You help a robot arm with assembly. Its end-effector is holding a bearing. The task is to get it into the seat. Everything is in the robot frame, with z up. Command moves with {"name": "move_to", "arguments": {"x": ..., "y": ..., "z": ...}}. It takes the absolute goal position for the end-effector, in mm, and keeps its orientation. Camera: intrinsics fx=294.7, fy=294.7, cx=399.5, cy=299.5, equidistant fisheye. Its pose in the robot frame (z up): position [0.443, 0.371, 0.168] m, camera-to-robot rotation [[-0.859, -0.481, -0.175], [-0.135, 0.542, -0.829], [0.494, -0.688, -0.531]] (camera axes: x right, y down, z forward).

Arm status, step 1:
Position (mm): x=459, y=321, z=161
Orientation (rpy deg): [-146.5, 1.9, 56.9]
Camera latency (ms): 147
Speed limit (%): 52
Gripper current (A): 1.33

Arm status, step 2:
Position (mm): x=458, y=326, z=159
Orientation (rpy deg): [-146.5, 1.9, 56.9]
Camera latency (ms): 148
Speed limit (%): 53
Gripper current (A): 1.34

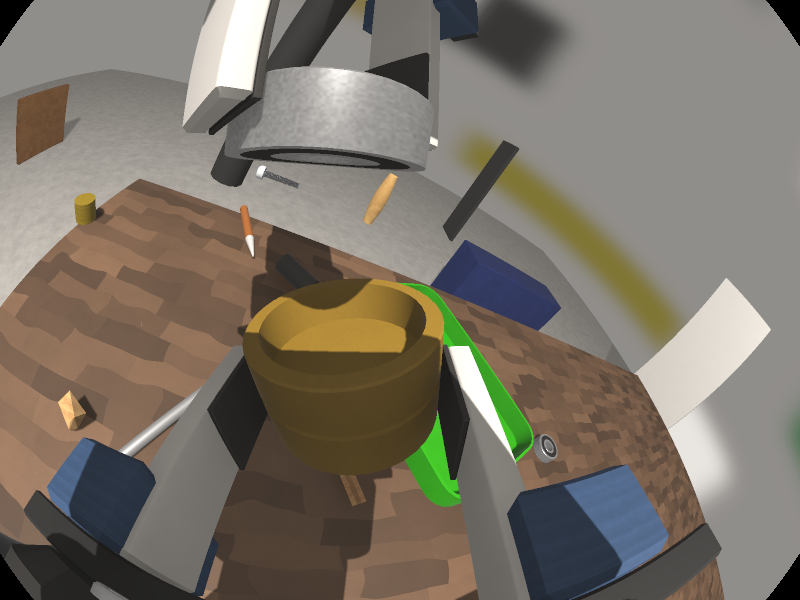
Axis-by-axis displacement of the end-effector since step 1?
x=-1, y=5, z=-2
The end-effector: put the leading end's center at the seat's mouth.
{"name": "move_to", "arguments": {"x": 443, "y": 329, "z": 136}}
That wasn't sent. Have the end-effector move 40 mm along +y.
{"name": "move_to", "arguments": {"x": 458, "y": 366, "z": 159}}
